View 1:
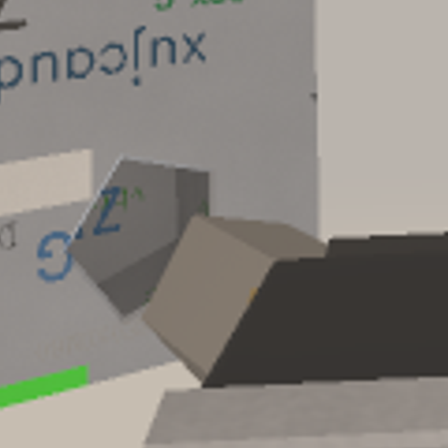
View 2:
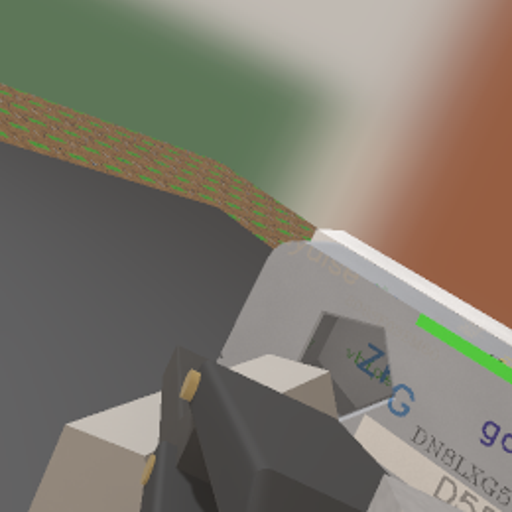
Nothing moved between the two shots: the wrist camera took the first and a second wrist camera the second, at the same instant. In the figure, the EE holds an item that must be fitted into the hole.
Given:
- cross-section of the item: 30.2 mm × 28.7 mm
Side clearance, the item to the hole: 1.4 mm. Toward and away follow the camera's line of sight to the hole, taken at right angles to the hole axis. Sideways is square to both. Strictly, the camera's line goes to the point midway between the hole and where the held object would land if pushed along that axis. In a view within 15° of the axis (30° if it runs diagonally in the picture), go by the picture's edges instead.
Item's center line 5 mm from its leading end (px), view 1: [237, 301]
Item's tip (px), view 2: [293, 409]

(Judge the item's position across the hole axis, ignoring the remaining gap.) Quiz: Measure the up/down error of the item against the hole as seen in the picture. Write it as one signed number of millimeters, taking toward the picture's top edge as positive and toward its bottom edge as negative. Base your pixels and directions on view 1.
+4.7 mm
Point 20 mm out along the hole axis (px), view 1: [181, 262]
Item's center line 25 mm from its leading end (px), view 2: [254, 429]
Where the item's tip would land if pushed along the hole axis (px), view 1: [133, 214]
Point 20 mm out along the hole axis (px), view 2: [326, 372]
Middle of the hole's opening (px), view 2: [345, 364]
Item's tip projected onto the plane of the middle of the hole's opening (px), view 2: [348, 383]
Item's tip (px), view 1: [225, 293]

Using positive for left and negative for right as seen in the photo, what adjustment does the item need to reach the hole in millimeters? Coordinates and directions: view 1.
-3.5 mm

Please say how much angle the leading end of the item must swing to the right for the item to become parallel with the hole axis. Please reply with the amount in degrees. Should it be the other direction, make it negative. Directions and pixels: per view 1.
1.3
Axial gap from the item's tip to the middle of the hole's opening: 51.3 mm

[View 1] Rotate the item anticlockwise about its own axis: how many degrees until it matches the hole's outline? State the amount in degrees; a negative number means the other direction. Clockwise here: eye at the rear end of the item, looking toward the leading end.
-2.0

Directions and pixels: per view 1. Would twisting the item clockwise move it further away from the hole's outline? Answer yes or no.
No
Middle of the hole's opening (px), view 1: [148, 233]
